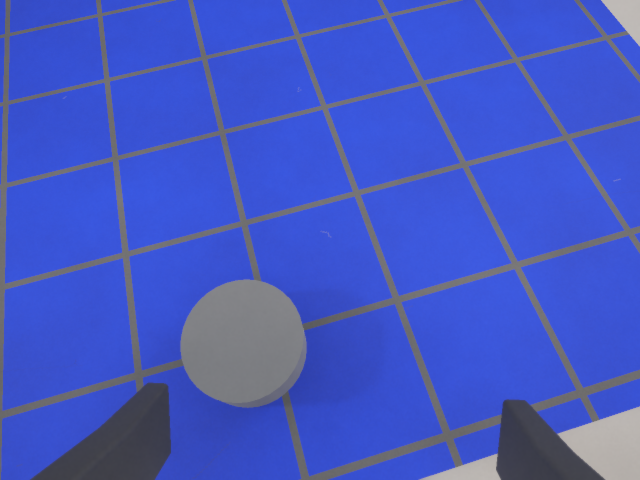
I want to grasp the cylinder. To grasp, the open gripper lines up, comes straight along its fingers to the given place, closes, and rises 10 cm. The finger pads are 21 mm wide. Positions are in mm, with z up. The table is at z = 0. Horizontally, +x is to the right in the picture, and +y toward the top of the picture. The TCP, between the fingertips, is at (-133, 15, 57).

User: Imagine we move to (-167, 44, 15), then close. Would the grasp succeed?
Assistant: Yes

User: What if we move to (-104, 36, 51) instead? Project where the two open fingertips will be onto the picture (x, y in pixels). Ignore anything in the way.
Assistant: (287, 342) and (583, 354)

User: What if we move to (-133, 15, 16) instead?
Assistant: (210, 426) and (458, 438)
